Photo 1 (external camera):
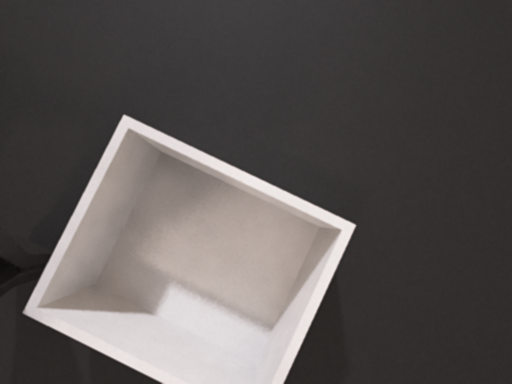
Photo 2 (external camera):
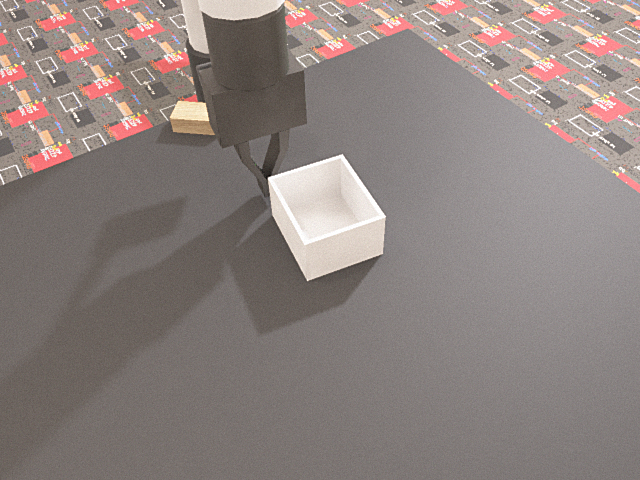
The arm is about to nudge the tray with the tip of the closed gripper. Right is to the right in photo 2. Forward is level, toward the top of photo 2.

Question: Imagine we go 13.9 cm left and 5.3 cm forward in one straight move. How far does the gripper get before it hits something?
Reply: All the way
